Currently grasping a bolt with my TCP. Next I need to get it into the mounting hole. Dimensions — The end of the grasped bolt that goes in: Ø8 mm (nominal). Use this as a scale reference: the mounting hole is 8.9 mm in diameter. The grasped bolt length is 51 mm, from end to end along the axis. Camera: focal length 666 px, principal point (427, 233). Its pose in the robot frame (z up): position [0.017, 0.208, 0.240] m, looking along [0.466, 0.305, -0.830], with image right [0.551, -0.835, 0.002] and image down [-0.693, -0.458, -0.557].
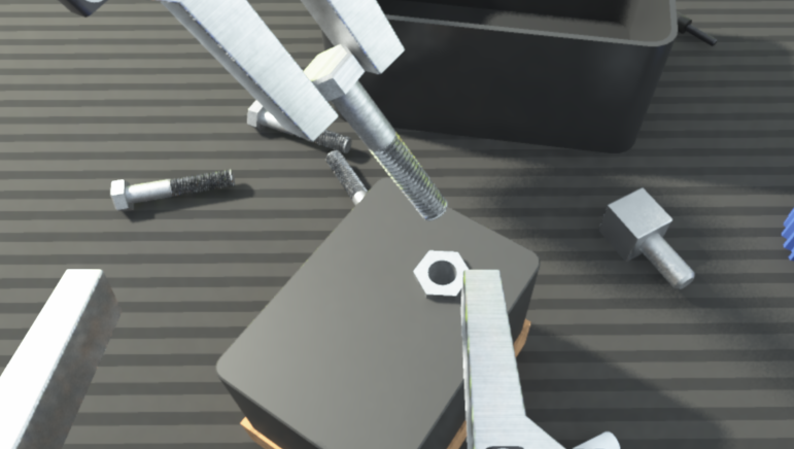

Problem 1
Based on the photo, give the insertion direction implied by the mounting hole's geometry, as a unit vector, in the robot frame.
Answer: [0.00, 0.00, -1.00]
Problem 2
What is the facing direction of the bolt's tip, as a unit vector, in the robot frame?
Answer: [0.13, -0.50, -0.85]
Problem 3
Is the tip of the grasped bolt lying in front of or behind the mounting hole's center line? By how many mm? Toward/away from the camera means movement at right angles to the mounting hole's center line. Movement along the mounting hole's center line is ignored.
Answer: behind, 3 mm
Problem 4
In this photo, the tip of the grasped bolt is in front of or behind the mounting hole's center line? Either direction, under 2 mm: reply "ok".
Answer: behind
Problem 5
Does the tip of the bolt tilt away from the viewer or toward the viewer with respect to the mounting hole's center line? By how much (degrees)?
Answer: toward, 10°
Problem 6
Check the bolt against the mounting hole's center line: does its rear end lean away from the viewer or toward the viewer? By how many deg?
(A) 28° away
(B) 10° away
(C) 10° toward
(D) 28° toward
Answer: B
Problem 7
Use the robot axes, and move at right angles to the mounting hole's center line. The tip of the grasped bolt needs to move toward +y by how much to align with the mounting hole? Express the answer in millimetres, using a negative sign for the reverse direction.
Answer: -4
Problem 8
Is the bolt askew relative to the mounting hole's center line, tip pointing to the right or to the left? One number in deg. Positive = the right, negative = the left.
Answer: 30
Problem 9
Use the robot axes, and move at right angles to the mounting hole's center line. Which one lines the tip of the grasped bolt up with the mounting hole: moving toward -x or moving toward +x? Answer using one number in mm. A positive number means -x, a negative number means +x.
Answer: 1
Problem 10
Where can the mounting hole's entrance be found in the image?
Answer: (442, 272)
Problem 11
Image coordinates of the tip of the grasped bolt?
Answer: (435, 210)
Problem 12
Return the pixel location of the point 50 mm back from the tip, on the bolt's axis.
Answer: (326, 66)
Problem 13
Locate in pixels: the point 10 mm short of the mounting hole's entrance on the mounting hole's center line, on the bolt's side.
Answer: (443, 255)
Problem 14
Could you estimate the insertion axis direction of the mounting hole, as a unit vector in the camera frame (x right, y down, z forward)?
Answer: [0.00, 0.56, 0.83]
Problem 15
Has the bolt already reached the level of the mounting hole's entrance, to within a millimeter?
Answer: no
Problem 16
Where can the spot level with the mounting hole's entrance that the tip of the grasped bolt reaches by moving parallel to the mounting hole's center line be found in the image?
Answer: (434, 264)
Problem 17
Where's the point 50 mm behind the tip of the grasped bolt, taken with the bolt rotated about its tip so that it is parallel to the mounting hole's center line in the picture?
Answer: (438, 67)
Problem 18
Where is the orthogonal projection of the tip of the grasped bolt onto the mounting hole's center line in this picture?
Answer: (444, 218)
